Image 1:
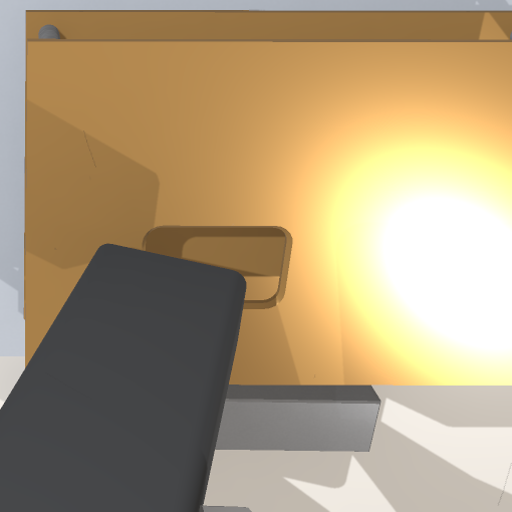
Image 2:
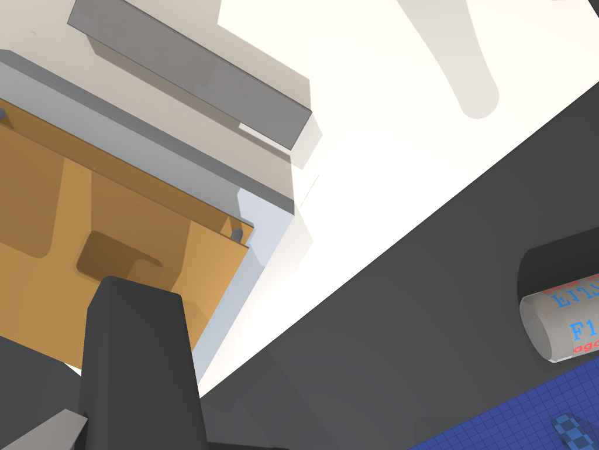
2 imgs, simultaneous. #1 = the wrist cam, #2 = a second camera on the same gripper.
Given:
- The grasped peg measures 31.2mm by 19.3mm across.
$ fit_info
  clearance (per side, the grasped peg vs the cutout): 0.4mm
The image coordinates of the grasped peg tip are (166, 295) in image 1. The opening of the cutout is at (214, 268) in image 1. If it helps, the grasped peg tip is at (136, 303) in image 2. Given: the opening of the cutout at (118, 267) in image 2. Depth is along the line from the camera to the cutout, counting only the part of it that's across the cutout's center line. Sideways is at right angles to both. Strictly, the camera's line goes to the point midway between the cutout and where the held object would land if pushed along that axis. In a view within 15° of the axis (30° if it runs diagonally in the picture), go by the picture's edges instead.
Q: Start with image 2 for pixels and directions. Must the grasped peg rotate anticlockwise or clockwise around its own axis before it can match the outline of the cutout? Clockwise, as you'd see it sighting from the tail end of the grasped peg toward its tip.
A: Anticlockwise

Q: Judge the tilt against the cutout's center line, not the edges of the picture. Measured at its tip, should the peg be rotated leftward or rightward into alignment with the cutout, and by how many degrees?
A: Rightward, 21°
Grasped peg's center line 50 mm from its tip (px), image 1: (103, 456)
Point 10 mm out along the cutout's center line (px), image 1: (225, 292)
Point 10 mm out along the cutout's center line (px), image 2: (108, 278)
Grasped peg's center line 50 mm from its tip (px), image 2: (140, 407)
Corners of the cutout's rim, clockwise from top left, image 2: (90, 229), (164, 265), (144, 303), (72, 270)
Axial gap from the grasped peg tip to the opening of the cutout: 14.4 mm
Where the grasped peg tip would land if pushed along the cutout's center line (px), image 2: (147, 286)
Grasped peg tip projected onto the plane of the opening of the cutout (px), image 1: (155, 259)

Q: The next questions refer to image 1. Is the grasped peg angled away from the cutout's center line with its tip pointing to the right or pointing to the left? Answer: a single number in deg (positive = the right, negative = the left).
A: 19

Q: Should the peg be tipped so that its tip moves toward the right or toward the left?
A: Its tip should move toward the left.

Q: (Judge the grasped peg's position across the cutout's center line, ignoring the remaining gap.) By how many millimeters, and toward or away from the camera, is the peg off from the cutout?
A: 7.4 mm toward the camera.

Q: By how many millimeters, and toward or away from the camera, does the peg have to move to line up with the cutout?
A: 7.4 mm away from the camera.
